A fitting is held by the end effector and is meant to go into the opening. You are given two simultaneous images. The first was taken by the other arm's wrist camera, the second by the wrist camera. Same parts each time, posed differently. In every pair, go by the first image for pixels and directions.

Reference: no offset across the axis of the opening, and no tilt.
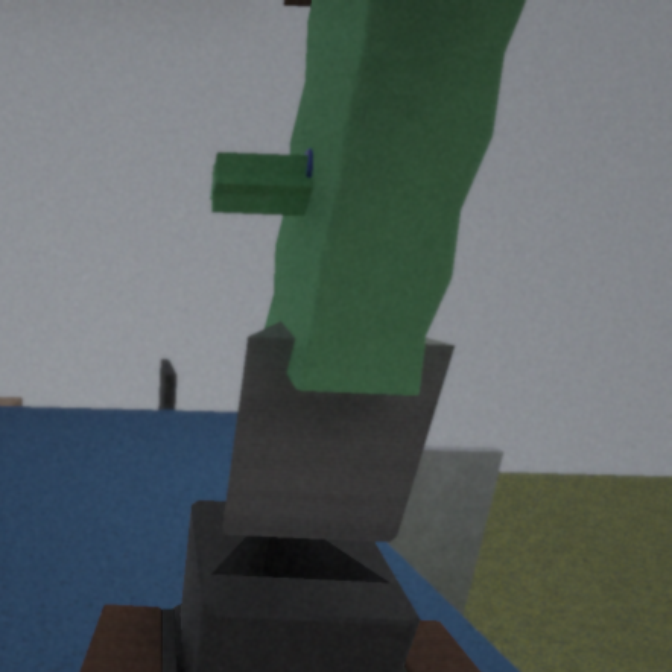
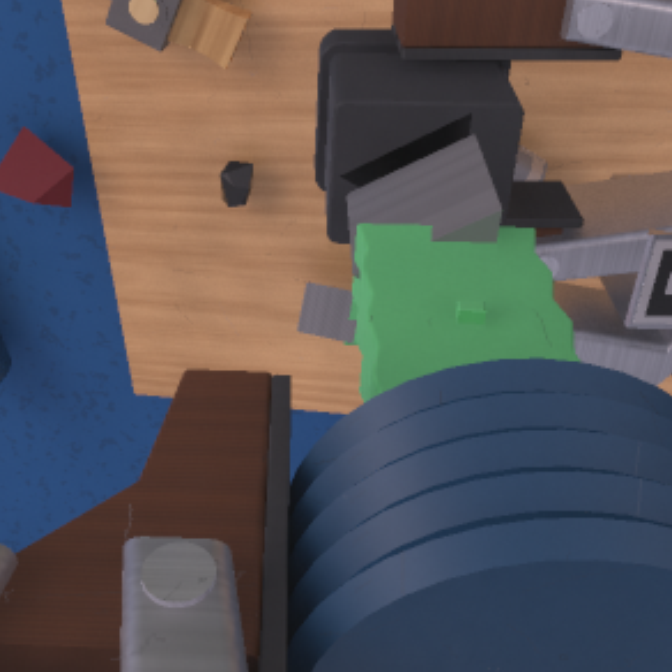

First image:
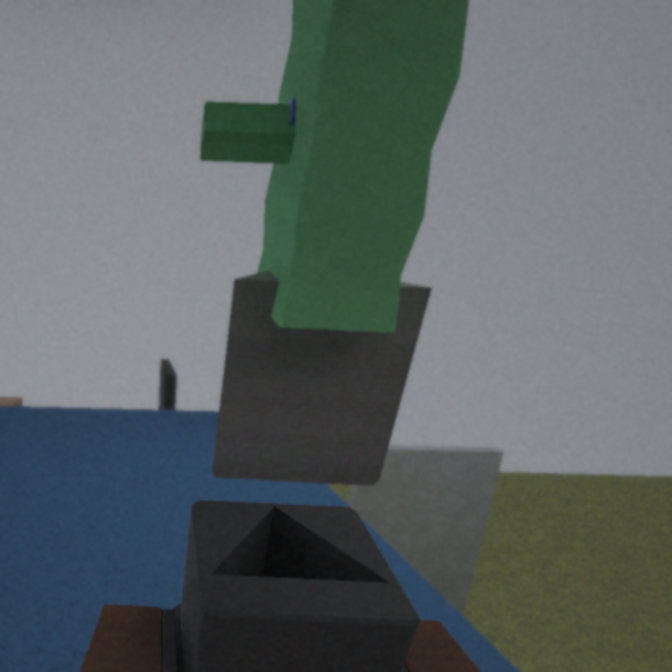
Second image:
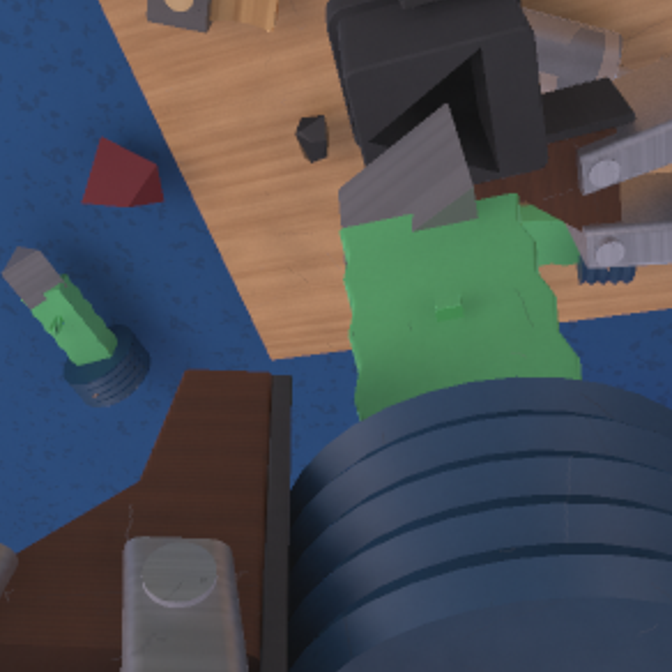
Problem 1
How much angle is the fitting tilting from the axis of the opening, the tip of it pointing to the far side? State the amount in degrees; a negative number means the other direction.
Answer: 0
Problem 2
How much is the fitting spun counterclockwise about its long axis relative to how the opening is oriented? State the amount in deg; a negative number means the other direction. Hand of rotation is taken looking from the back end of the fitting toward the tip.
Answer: -1
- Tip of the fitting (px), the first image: (286, 463)
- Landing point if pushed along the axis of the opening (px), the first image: (274, 526)
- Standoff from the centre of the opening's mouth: 8.2 mm
